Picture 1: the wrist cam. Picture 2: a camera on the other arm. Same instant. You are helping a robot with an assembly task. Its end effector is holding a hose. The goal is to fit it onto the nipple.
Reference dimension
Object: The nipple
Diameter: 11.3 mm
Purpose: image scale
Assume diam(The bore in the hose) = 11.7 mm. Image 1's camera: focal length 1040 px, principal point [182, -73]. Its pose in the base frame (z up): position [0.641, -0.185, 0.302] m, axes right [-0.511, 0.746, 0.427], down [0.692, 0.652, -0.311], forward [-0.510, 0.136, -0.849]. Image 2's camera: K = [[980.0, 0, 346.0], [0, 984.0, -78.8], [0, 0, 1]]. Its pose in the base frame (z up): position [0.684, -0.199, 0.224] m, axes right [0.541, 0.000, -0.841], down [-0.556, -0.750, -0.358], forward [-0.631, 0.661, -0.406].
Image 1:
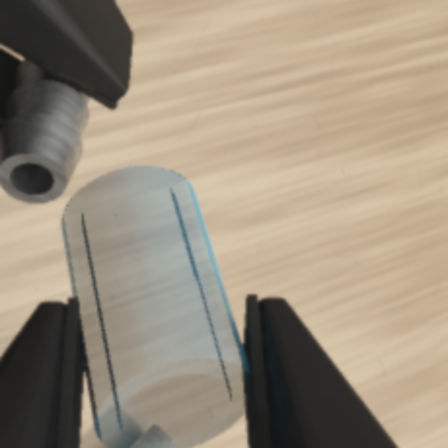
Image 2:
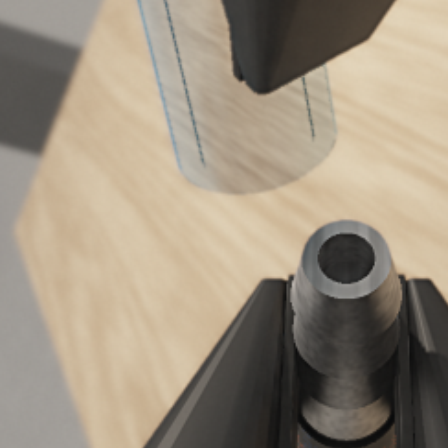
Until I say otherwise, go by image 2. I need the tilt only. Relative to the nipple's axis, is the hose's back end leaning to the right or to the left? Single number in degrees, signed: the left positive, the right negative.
7
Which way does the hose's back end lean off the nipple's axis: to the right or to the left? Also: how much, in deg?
left, 7°
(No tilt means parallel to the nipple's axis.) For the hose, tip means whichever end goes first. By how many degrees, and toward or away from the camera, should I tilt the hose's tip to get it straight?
15 degrees, away from the camera.
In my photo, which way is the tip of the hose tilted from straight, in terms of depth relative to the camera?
Toward the camera
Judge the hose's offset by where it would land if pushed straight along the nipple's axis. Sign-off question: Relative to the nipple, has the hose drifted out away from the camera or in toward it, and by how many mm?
Out away from the camera, 9.9 mm
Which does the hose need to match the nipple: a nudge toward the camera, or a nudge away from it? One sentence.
It needs a nudge toward the camera.
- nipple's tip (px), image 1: [32, 179]
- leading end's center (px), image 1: [129, 212]
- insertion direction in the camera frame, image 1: [0.05, -0.53, 0.85]
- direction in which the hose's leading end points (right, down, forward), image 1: [-0.22, -0.56, 0.80]
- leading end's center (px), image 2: [257, 143]
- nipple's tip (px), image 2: [346, 257]
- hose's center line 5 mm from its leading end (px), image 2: [249, 102]
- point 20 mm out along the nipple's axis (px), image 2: [346, 120]
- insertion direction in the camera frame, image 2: [0.00, 0.79, 0.61]
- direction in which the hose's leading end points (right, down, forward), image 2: [0.13, 0.91, 0.39]
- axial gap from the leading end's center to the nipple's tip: 5.8 mm
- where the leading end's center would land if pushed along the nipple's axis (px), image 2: [260, 179]
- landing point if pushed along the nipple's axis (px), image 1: [134, 177]
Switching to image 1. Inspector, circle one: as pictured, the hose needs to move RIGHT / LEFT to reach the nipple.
Left
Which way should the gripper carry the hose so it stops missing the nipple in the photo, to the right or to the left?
It should carry it to the left.
